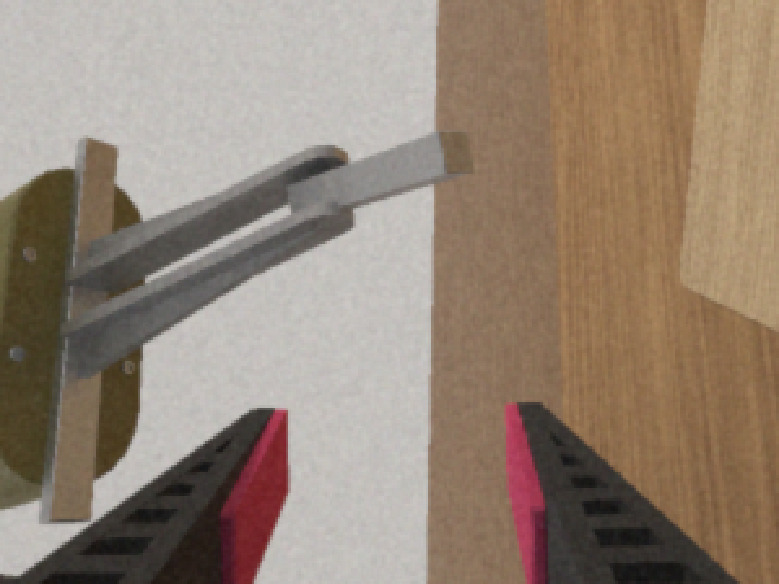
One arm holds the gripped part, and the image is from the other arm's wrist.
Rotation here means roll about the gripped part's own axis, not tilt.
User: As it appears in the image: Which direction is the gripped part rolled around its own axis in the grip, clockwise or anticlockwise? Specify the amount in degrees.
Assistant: 15° anticlockwise
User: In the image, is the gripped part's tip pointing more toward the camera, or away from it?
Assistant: toward
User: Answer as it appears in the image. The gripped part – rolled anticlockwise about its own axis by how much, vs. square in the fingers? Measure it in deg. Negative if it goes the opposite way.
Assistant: 15
